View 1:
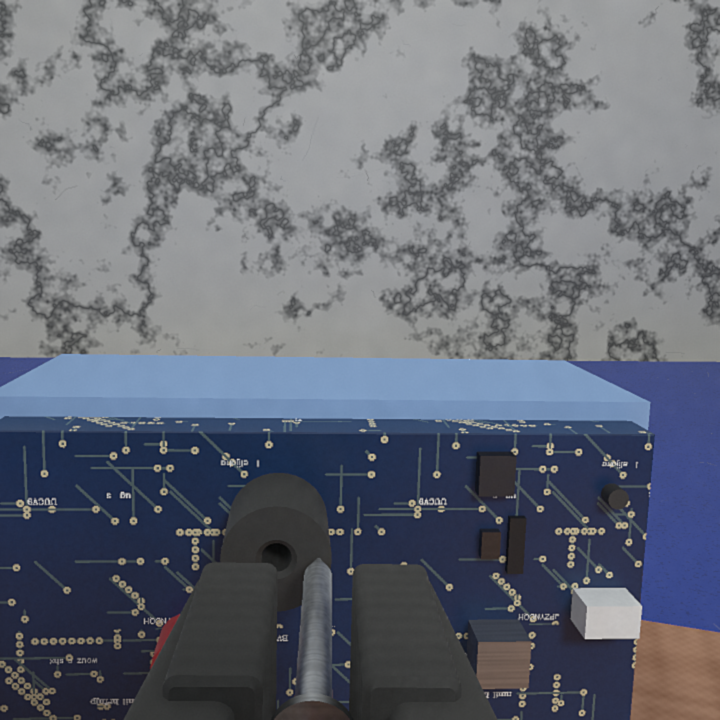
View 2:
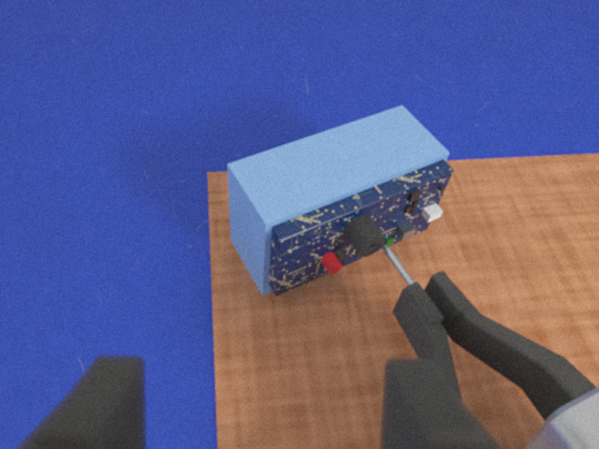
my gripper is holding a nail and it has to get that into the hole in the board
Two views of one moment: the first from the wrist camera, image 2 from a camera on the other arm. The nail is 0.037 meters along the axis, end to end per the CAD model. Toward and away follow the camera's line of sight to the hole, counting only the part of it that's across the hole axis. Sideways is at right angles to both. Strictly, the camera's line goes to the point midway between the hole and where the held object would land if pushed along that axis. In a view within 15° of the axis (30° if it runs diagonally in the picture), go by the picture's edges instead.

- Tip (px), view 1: (318, 559)
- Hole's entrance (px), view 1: (276, 559)
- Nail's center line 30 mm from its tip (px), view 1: (313, 694)
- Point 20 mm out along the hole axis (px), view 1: (272, 643)
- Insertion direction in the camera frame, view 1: [-0.07, -0.15, 0.99]
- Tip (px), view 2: (382, 243)
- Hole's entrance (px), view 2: (372, 247)
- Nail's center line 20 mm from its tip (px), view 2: (406, 277)
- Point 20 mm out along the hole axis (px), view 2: (398, 281)
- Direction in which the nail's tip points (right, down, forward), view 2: [-0.43, -0.71, 0.56]
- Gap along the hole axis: 0.2 mm
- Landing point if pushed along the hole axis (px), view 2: (381, 242)
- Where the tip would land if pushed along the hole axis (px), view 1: (318, 559)
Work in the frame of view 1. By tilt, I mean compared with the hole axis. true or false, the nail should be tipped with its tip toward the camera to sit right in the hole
true
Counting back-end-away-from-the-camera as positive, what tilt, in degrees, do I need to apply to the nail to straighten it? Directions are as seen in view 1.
1.5 degrees
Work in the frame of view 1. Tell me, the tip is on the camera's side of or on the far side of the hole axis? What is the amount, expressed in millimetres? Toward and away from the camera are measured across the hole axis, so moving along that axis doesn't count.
Far side, 0.1 mm
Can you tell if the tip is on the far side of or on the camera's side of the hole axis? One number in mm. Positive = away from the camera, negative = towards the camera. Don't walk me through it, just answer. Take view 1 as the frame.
+0.1
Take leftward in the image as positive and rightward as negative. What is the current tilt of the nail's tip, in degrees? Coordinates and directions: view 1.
-2.7°
